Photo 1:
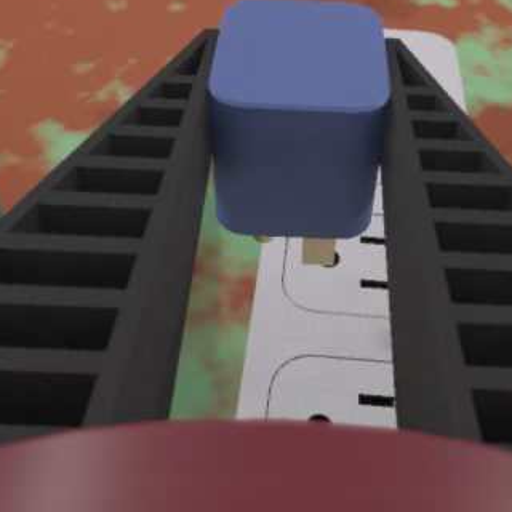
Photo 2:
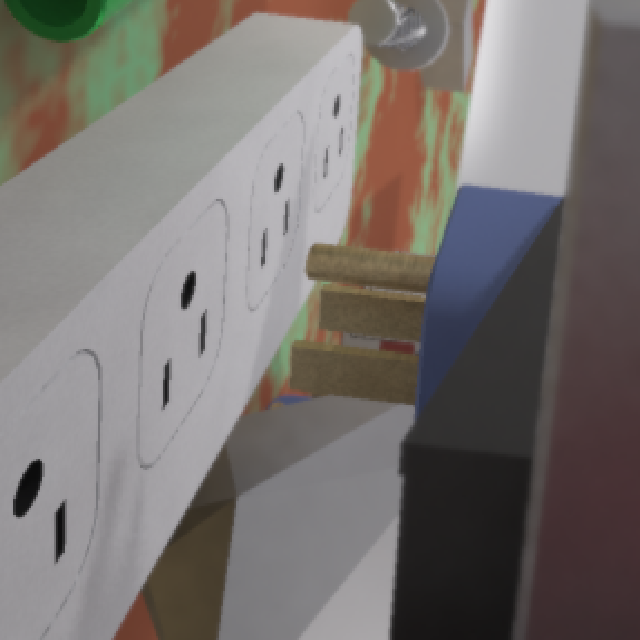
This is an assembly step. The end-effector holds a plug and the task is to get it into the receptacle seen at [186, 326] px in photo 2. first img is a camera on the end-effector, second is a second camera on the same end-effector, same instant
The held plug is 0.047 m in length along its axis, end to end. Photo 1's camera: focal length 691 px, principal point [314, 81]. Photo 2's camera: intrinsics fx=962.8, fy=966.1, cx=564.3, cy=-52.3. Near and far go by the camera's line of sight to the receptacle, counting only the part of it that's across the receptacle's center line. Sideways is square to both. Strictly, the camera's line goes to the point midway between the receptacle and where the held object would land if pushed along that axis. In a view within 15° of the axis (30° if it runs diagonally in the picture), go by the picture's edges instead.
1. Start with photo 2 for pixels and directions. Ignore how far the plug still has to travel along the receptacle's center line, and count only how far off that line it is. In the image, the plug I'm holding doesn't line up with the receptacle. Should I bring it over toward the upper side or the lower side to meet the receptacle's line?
lower
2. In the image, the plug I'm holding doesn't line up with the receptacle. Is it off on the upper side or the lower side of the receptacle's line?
upper
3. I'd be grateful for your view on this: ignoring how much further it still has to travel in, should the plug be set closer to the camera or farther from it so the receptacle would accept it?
farther
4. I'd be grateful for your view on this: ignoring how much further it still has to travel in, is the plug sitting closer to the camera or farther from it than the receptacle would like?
closer
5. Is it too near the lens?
Yes
